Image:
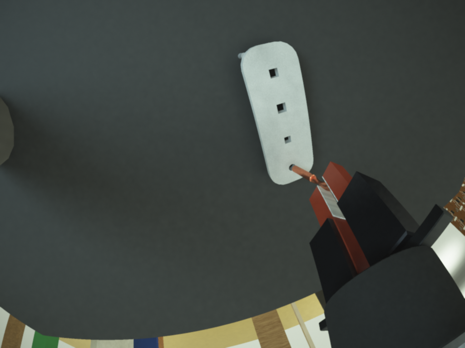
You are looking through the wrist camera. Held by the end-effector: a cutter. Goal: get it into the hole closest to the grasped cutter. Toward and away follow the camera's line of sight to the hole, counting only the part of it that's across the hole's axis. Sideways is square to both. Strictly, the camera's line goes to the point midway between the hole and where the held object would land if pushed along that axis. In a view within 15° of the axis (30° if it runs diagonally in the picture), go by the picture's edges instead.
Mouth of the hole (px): [292, 167]
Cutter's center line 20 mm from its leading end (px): [307, 175]
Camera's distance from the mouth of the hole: 20.3 cm
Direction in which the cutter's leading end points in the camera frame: [-0.33, -0.33, 0.89]
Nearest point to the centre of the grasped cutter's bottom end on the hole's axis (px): [293, 168]
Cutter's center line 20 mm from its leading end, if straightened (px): [304, 179]
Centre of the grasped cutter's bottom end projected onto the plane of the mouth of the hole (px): [293, 167]
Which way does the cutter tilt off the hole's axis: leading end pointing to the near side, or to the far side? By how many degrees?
Far side, 2 degrees
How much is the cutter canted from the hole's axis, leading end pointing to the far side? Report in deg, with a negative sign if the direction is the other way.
+2
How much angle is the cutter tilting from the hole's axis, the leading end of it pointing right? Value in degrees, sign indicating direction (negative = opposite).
-12
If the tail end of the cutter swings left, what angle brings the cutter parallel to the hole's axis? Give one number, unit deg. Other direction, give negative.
+12
